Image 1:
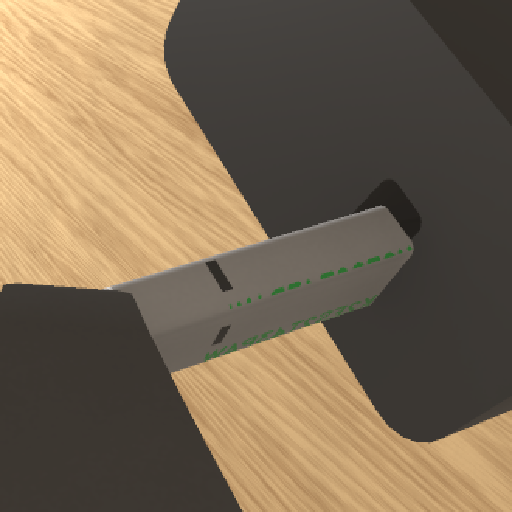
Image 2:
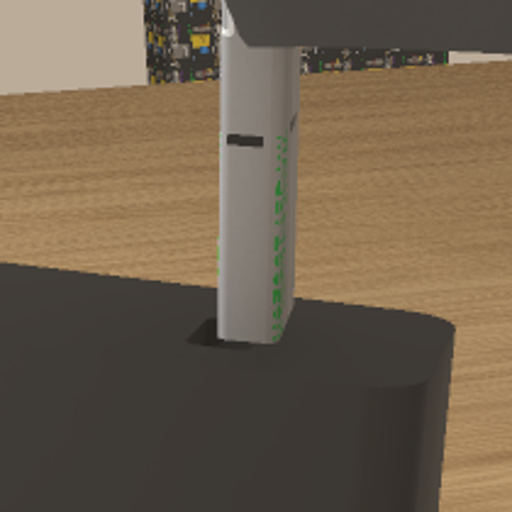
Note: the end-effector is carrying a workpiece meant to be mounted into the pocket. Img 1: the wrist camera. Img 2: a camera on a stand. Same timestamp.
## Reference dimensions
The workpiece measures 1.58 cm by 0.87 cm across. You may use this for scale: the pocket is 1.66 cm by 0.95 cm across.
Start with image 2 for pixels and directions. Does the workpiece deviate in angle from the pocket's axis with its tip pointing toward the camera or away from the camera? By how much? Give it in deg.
10 deg away

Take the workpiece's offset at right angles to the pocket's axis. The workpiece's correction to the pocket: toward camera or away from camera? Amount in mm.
Away from camera, 0.9 mm.

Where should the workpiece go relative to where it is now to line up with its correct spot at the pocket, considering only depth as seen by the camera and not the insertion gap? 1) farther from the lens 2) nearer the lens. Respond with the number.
1
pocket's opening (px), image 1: (373, 233)
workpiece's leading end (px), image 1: (374, 257)
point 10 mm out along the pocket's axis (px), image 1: (326, 243)
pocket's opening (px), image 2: (229, 333)
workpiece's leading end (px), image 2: (256, 319)
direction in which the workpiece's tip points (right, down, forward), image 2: [-0.05, 0.91, 0.42]
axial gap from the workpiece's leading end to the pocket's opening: 0.26 cm
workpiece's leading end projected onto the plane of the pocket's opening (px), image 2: (255, 336)
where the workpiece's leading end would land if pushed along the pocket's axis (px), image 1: (386, 254)

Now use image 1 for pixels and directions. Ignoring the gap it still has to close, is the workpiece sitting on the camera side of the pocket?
Yes

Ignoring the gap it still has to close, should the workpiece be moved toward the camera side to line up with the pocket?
No
